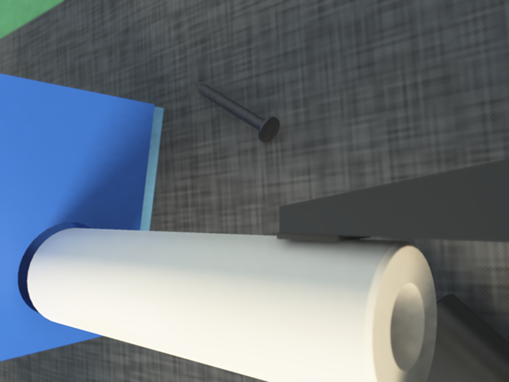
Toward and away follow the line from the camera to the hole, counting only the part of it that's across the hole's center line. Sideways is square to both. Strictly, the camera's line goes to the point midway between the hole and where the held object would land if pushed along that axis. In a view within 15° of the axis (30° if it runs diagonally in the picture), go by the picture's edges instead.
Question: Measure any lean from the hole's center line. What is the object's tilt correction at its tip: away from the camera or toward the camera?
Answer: The tip needs 6.2° toward the camera.

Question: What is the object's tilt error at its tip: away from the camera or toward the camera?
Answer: The tip is off by 6.2° away from the camera.

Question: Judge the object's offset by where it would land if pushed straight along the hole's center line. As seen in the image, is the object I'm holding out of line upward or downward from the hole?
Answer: downward

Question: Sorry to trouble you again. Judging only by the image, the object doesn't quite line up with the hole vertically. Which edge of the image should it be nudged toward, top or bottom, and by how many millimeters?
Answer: Top, 0.7 mm

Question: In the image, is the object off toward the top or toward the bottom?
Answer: Bottom

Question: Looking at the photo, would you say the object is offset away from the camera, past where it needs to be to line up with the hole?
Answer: Yes

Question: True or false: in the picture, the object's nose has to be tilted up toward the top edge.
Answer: True
